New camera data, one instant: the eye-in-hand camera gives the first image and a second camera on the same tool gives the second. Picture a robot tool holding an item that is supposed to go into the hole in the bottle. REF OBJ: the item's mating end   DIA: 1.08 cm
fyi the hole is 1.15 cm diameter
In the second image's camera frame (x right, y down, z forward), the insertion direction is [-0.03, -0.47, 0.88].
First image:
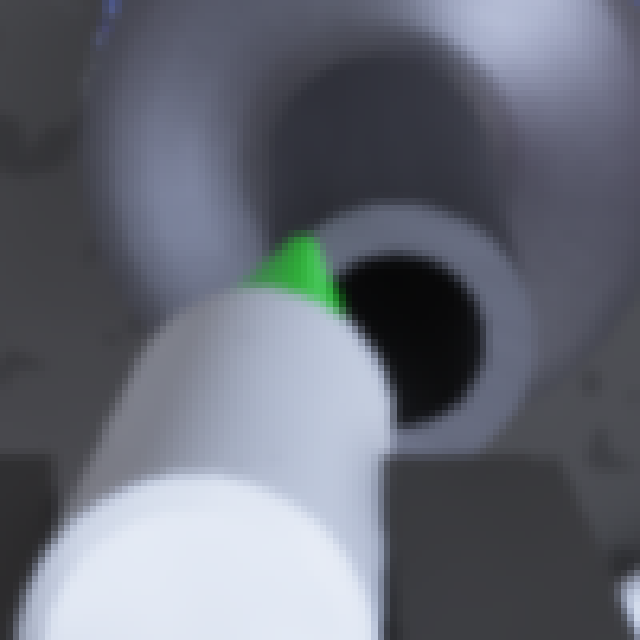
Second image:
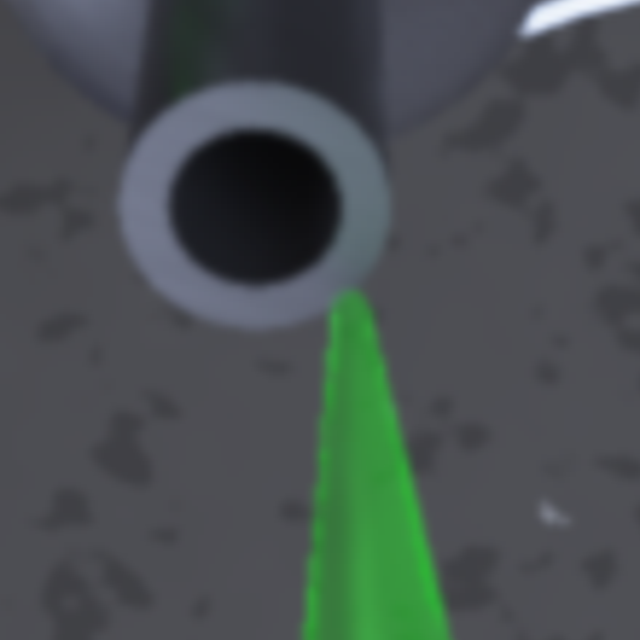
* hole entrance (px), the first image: (397, 340)
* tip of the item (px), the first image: (301, 253)
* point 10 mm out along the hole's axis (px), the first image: (401, 381)
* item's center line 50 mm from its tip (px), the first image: (262, 403)
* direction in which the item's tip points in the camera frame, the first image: [0.06, 0.04, 1.00]
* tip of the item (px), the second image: (350, 305)
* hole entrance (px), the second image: (255, 207)
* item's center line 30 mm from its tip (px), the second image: (371, 575)
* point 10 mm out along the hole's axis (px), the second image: (251, 275)
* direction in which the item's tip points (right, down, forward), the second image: [-0.06, -0.54, 0.84]
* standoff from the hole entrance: 2 mm
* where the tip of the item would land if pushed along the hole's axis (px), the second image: (350, 290)
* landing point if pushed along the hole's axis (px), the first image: (301, 245)
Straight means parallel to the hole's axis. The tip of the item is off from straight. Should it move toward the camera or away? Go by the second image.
away
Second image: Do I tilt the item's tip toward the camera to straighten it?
No.
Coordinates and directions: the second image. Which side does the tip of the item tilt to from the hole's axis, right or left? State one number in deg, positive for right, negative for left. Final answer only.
-2.2
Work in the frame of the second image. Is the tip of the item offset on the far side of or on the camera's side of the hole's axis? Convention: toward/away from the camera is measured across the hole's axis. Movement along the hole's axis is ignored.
far side
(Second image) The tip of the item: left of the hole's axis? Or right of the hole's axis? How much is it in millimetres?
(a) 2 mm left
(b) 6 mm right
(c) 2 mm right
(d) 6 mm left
b
